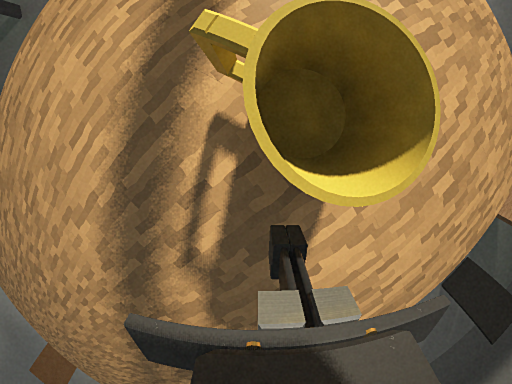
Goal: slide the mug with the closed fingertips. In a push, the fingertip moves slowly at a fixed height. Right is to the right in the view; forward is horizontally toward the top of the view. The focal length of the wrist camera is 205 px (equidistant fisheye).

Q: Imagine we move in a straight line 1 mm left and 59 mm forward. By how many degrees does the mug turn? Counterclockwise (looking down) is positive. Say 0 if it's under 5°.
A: -7

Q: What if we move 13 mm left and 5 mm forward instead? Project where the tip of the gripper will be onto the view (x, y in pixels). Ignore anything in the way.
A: (261, 234)

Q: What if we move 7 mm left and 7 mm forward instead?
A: (272, 230)

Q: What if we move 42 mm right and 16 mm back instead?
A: (343, 258)

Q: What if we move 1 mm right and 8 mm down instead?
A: (284, 235)

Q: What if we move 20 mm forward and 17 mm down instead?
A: (282, 199)

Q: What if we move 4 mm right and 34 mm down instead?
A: (284, 217)

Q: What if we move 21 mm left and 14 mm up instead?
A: (247, 255)

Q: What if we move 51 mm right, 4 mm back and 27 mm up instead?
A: (378, 267)
